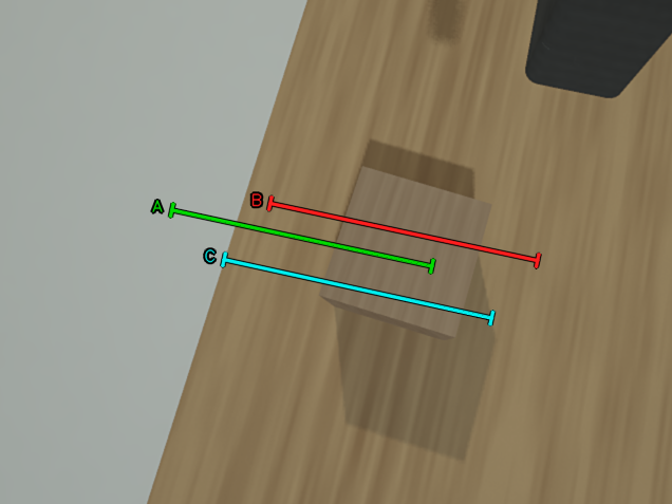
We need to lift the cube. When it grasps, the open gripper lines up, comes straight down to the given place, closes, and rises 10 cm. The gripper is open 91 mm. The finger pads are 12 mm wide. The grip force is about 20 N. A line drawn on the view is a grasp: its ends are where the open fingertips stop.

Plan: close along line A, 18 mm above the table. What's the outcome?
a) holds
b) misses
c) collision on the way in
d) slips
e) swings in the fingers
c
